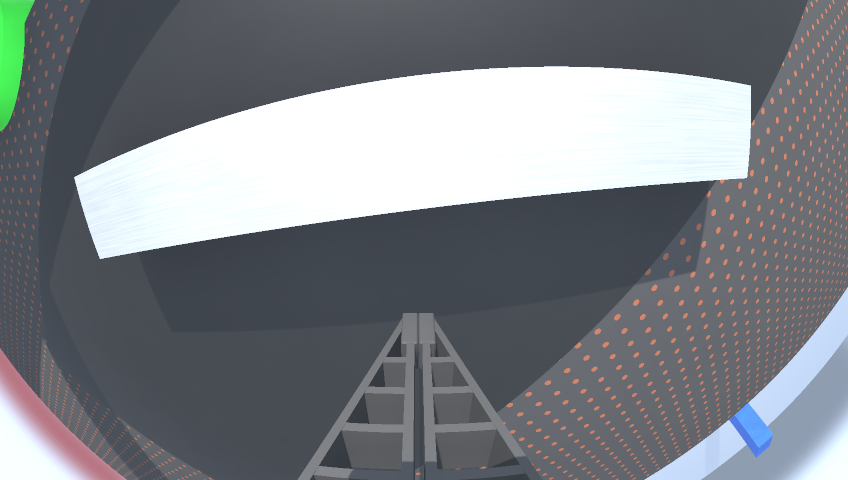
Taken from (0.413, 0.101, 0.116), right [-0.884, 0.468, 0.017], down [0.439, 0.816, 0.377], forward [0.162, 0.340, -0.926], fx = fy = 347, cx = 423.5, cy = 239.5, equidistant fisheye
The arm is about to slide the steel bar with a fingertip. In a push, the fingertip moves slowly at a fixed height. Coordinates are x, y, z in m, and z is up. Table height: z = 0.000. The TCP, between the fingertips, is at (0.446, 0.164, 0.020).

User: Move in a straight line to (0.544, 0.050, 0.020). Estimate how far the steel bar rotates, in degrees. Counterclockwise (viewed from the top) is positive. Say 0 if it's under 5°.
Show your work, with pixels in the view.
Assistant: The push goes from (418, 325) to (84, 190).
In the view, it goes mostly left.
The center of mass is at (399, 141).
The push's line passes below the center of mass.
Pushing left, below the center of mass, turns it clockwise.
Answer: -10
